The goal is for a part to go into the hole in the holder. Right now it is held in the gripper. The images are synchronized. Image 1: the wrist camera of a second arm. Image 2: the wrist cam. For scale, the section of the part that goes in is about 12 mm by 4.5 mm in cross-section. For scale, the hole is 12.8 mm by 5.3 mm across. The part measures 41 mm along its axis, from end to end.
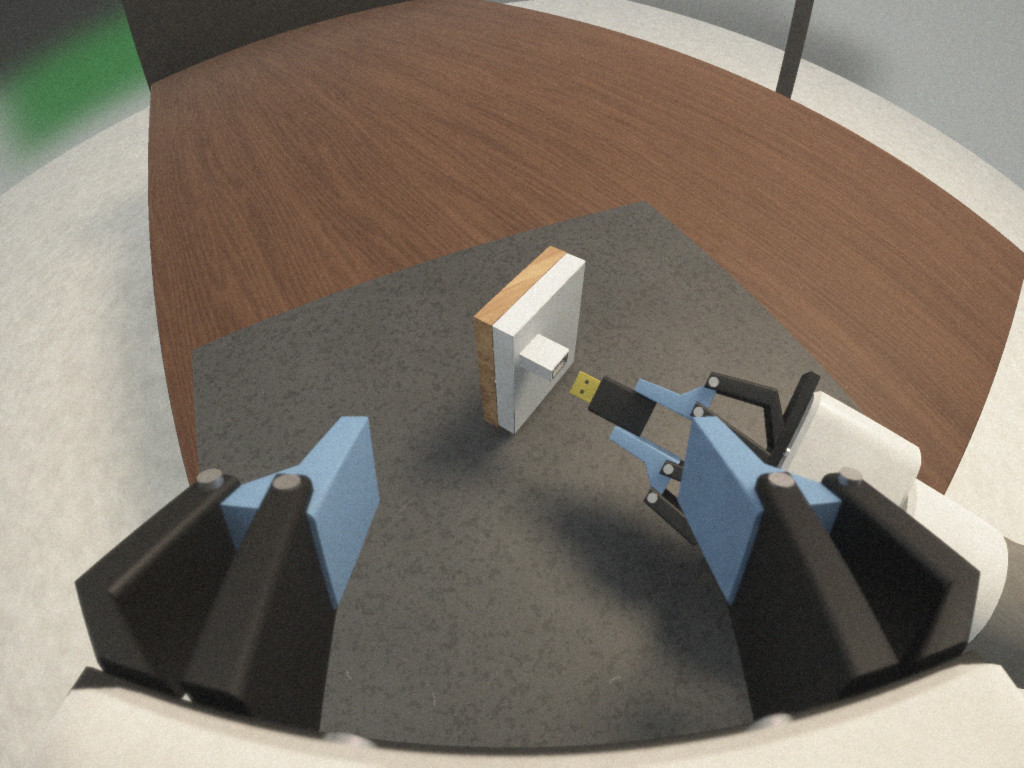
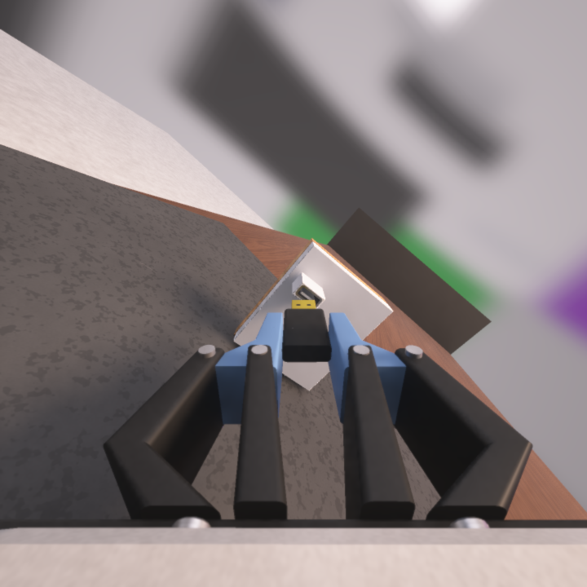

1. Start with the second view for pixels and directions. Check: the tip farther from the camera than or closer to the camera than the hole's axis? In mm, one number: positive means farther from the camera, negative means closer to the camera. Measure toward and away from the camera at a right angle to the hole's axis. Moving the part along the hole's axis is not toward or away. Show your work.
The second view: tip at [303, 303], hole at [308, 296]
The first view: tip at [575, 381], hole at [560, 365]
Let g be the gap along the axis, d the offset away from the second view's camera, and s the offset to the right in the second view
s ≈ -3.5 mm
In the second view it looks 3.2 mm out along the axis: 0.38 g + 0.93 d + 0.03 s = 3.2
In the first view it looks 10.2 mm out along the axis: 0.95 g + 0.29 d - 0.05 s = 10.2
Solving: g = 10.8 mm, d = -0.9 mm
Final answer: -0.9
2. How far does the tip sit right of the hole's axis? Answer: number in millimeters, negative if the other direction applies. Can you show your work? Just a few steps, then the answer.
Tip at [303, 303], hole at [308, 296]
Gap along the axis ≈ 10.8 mm
Pushed straight in, it lands at [302, 296]
Its miss has a component of 6.1 px left
Scale that way ≈ 1.78 px/mm
Offset = 6.1 / 1.78 = 3.4 mm
Final answer: -3.4
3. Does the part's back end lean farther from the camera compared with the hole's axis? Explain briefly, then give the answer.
If it were straight, the part would be seen about 24° from end-on
It's seen about 28° from end-on
Its back end leans 28 - 24 = 4° farther from the camera, so its tip points closer to the camera
Final answer: Yes
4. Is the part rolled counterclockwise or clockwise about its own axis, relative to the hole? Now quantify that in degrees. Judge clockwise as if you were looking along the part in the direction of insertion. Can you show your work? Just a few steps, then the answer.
Across its tip, its midline runs from [291, 303] to [314, 303]
Matched to the hole, that would run from [294, 297] to [311, 309]
So it's rolled about 39° counterclockwise
Final answer: Counterclockwise, 39 deg
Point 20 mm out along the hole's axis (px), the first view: [594, 383]
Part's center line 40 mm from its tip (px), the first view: [647, 419]
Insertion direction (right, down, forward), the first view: [-0.82, -0.45, 0.36]
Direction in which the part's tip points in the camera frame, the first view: [-0.85, -0.45, 0.29]
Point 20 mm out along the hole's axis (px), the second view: [310, 312]
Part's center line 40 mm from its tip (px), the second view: [306, 352]
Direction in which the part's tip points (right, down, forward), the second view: [-0.01, -0.44, 0.90]
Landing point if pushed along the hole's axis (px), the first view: [556, 372]
